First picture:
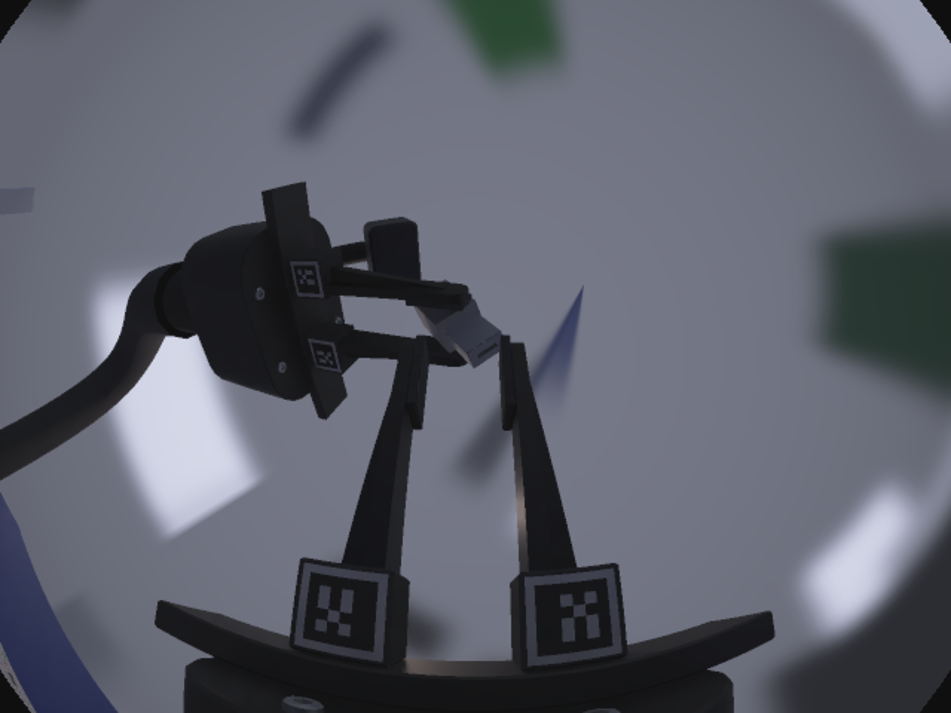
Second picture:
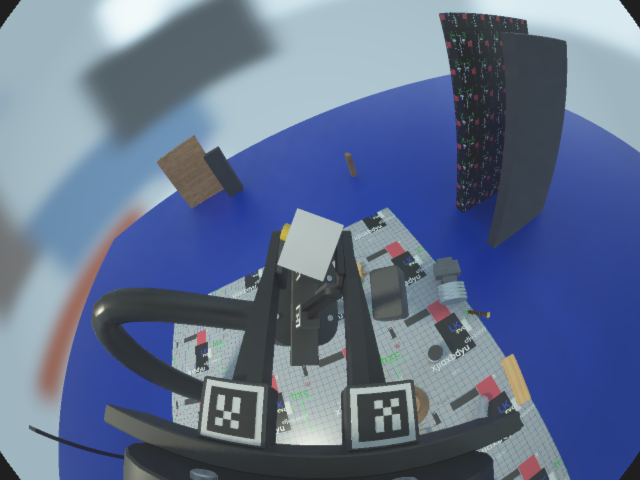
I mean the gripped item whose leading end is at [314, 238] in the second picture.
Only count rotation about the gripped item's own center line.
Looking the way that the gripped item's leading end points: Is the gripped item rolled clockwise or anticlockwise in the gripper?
Clockwise
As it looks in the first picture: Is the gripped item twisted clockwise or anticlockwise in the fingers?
Anticlockwise
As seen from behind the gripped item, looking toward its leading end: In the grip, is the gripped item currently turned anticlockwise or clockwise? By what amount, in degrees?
Clockwise, 20 degrees
